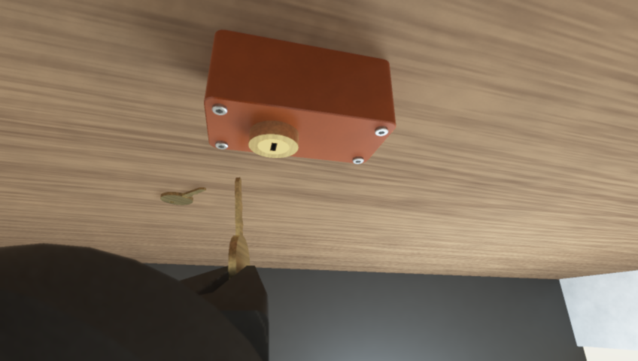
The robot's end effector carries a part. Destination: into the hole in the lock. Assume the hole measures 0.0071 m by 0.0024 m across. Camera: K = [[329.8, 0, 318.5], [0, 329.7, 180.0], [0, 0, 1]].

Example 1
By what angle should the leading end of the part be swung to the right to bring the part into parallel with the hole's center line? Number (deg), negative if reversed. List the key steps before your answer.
Leading end at (238, 178)
30 mm back along its center line: (239, 240)
If it were straight, that would be at (232, 240)
The difference has a component of 7.4 px to the right
At about 2.32 px/mm, that's 7.4 / 2.32 = 3.2 mm
Its tail end leans asin(3.2 / 30) = 6° that way, so its leading end points to the left
So: 6
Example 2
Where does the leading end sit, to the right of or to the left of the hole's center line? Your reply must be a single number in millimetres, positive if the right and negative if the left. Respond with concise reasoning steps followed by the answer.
Leading end at (238, 178), hole at (273, 146)
Gap along the axis ≈ 2.5 mm
Pushed straight in, it lands at (239, 173)
Its miss has a component of 32.1 px to the left
Scale that way ≈ 2.31 px/mm
Offset = 32.1 / 2.31 = 13.9 mm
So: -13.9
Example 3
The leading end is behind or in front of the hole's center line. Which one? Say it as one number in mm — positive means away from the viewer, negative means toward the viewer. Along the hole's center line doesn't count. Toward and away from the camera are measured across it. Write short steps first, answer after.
Leading end at (238, 178), hole at (273, 146)
Gap along the axis ≈ 2.5 mm
Pushed straight in, it lands at (239, 173)
Its miss has a component of 29.3 px away from the viewer
Scale that way ≈ 0.98 px/mm
Offset = 29.3 / 0.98 = 29.9 mm
So: 29.9
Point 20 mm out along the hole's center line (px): (270, 193)
